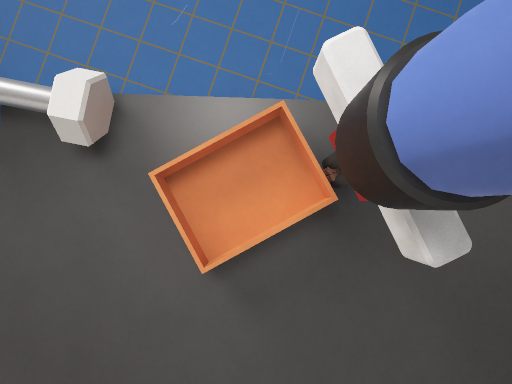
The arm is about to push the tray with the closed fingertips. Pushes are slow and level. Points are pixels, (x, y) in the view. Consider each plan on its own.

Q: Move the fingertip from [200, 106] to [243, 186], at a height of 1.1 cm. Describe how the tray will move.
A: It slides along with almost no turn.

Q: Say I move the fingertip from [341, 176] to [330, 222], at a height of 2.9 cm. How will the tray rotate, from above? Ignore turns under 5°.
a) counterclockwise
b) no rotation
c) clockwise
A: c

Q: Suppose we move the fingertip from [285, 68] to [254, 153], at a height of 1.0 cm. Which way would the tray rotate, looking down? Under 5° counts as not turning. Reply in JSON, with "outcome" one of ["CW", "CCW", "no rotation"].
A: {"outcome": "CW"}

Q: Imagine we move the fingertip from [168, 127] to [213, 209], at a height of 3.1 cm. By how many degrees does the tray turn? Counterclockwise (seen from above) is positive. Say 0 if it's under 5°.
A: 36

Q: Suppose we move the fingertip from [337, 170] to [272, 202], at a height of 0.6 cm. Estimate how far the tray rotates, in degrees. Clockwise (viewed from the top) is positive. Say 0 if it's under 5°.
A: 16

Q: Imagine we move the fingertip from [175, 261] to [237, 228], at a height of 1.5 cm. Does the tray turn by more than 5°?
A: Yes.

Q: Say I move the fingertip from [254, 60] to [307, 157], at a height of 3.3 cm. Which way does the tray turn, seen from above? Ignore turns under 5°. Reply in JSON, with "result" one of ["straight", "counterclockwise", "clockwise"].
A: {"result": "clockwise"}

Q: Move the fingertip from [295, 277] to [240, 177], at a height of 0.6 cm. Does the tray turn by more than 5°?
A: No.

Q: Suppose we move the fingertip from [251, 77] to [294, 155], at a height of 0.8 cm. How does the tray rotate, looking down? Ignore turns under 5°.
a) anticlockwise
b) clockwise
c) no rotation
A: b

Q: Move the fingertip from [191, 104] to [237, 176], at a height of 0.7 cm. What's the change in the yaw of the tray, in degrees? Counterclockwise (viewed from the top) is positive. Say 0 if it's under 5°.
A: 0
